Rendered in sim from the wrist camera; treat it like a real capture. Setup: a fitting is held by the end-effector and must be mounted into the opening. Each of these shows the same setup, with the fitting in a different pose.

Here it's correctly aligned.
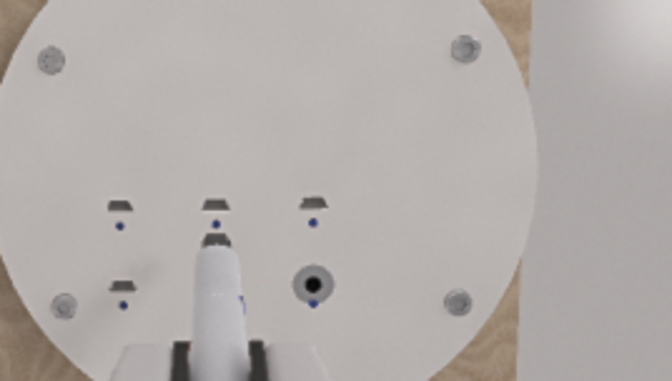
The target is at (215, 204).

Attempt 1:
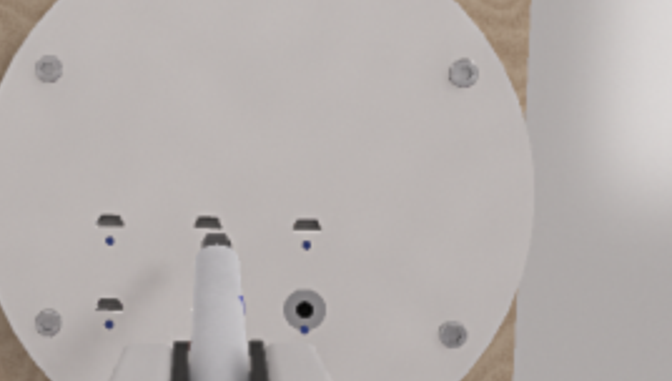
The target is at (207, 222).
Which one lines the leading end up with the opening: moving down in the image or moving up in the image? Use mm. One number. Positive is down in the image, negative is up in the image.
0
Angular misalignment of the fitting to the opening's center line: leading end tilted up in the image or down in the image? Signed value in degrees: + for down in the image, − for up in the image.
-6
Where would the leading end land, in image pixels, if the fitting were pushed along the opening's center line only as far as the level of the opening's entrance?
(215, 220)

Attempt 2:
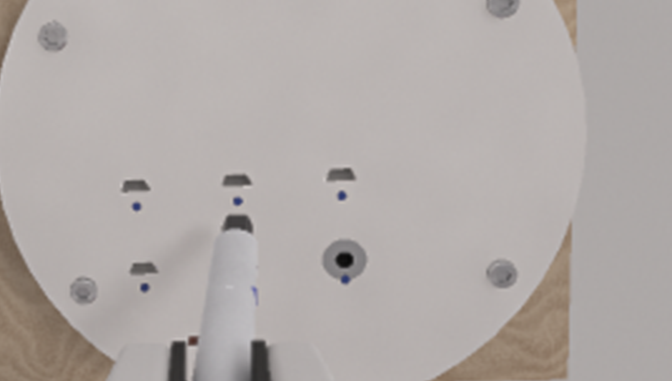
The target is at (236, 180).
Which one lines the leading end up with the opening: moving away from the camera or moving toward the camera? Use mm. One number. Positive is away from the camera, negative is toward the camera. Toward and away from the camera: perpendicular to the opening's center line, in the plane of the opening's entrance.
-3
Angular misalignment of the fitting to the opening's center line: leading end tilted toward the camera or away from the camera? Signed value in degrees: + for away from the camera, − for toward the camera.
+1
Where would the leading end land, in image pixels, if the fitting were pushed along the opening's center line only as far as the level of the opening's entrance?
(239, 194)

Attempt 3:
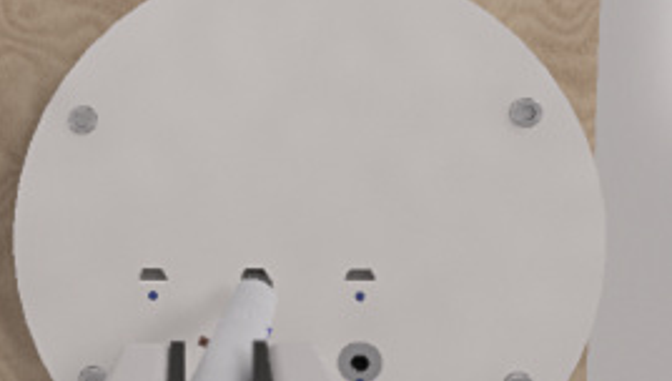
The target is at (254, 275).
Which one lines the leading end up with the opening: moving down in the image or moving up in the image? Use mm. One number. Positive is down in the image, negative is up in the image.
+2
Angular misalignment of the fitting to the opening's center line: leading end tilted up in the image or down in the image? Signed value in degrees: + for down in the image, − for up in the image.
+4
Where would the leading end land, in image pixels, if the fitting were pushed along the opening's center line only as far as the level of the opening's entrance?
(261, 265)

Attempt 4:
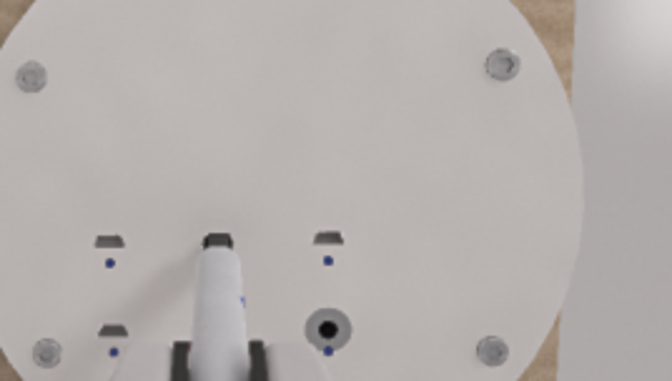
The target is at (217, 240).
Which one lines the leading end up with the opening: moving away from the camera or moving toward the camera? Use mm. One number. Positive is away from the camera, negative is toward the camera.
0
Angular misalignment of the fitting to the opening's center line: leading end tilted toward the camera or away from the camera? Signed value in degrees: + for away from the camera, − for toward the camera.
0
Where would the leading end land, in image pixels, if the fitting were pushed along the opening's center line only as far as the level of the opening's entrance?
(217, 240)

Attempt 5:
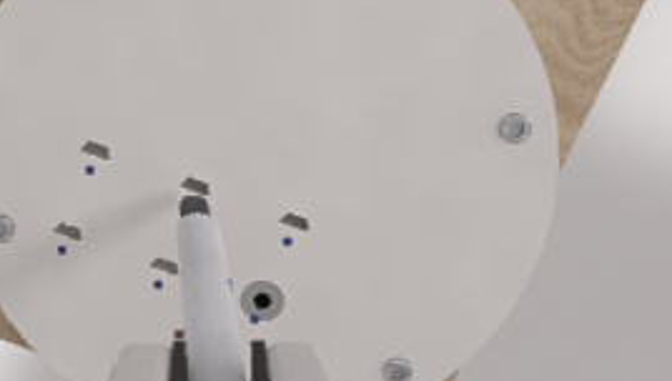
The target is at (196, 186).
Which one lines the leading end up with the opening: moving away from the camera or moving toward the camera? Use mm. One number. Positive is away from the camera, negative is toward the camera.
0
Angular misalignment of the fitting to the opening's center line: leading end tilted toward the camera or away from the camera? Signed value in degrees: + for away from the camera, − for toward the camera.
-1
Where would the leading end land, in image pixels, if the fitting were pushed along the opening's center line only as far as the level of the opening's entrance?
(196, 186)

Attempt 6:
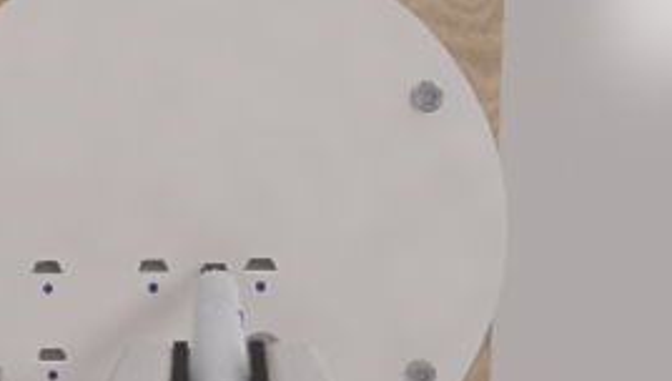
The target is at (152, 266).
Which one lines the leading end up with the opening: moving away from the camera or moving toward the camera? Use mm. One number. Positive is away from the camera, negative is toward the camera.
+2
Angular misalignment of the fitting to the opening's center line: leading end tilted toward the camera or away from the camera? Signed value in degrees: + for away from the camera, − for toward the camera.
+5
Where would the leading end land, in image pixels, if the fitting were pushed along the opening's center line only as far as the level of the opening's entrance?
(214, 264)
